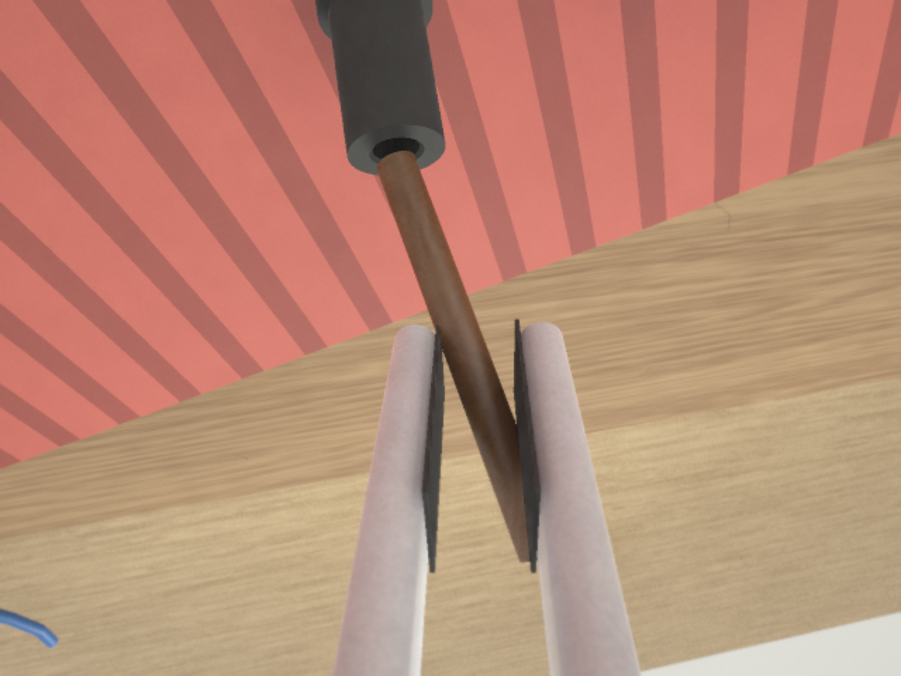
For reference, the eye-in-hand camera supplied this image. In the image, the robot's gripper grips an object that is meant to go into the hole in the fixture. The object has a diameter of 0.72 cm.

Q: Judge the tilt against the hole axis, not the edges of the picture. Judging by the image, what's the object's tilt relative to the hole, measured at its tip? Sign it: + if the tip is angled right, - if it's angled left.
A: -11°
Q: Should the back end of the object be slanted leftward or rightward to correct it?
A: It should be slanted leftward.
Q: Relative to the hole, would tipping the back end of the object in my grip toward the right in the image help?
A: No
